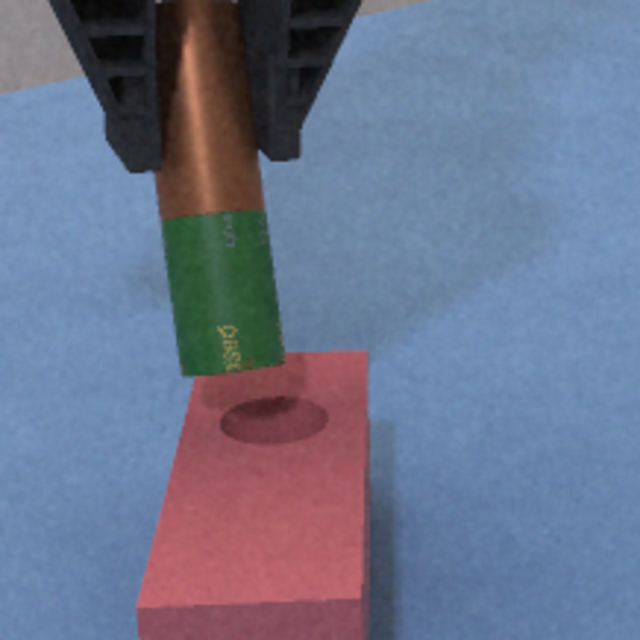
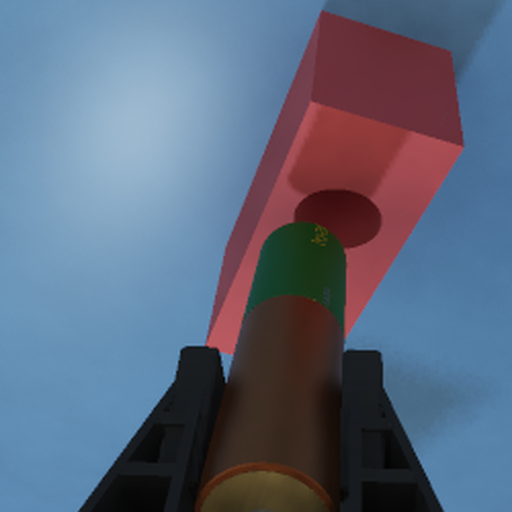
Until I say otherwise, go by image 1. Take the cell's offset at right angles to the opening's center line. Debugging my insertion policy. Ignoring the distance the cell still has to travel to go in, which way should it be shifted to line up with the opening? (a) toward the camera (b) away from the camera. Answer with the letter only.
b
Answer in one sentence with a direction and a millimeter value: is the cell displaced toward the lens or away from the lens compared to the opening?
It is displaced 1.8 mm toward the lens.
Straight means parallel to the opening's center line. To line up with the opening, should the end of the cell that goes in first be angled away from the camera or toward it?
away
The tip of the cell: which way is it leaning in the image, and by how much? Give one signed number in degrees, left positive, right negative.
-4°
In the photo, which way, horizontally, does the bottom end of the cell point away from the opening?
Right
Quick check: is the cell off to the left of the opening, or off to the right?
It's off to the left.
